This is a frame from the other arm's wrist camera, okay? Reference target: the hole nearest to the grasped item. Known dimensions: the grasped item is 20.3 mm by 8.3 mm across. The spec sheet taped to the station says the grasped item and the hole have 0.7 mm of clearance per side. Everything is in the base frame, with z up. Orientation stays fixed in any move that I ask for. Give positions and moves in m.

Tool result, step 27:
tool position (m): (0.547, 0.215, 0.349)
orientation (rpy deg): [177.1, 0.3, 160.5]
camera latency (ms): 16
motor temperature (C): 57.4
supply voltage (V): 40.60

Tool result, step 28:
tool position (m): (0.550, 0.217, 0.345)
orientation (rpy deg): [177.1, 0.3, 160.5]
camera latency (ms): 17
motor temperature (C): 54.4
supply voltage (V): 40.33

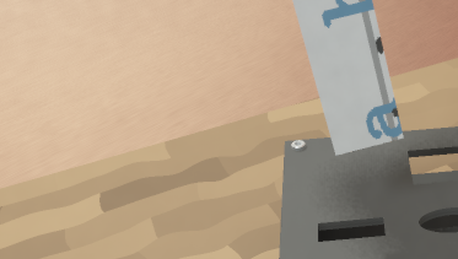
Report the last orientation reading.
[177.1, 0.3, 160.5]

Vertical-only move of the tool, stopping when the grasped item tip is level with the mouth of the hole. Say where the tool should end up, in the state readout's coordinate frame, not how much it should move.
(0.550, 0.217, 0.314)

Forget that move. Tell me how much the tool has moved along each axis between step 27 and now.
(0.003, 0.002, -0.004)
